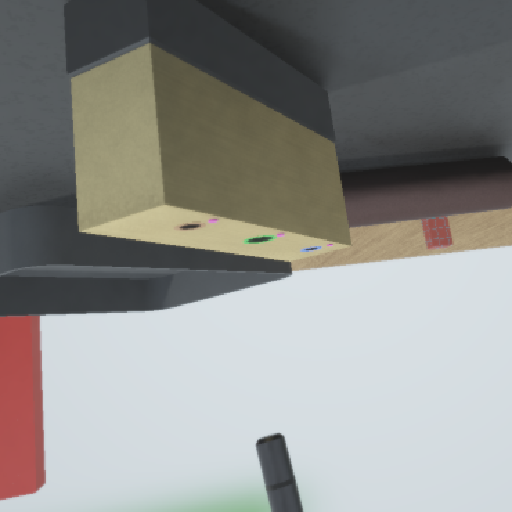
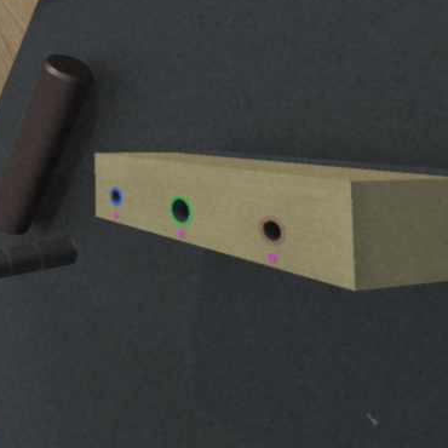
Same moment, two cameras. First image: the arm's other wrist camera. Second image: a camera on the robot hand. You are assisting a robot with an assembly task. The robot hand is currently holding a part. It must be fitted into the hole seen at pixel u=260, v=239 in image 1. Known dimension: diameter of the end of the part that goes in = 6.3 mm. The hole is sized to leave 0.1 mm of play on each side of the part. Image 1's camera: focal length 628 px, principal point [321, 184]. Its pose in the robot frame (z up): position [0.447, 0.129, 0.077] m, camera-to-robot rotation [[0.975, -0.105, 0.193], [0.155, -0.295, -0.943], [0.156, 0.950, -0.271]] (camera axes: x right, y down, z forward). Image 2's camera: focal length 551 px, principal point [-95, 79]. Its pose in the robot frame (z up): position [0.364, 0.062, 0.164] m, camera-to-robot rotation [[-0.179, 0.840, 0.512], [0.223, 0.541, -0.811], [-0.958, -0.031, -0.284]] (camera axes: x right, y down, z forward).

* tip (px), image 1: [268, 435]
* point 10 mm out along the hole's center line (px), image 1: [265, 278]
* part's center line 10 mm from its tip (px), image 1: [281, 485]
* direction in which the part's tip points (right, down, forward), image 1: [-0.28, -0.92, 0.27]
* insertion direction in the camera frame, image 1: [-0.16, -0.95, 0.27]
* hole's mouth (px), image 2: [180, 210]
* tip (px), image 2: [72, 249]
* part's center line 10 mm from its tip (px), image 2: [33, 256]
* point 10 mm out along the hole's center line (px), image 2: [151, 211]
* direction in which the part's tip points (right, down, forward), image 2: [0.97, -0.09, 0.24]
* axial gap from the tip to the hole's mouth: 44.9 mm
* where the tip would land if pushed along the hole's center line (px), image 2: [225, 239]
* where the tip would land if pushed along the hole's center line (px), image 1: [242, 228]
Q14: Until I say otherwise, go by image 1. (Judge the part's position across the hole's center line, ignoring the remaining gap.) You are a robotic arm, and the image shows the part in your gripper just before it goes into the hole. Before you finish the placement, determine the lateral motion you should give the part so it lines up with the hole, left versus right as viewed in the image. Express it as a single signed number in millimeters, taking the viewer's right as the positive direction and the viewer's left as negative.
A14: +3.8 mm
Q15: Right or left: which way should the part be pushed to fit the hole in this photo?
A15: It should be pushed to the right.
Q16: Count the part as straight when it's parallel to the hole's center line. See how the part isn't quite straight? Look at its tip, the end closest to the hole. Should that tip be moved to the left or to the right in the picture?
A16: Right
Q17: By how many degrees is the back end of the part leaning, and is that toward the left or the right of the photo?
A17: 7°, toward the right.
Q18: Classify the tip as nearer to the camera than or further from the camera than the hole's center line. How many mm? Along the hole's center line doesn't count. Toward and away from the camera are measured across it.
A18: 15.3 mm nearer
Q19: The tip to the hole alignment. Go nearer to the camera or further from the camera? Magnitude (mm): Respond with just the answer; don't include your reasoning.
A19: 15.3 mm further
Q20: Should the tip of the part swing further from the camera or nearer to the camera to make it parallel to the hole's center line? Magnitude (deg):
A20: 1 deg nearer
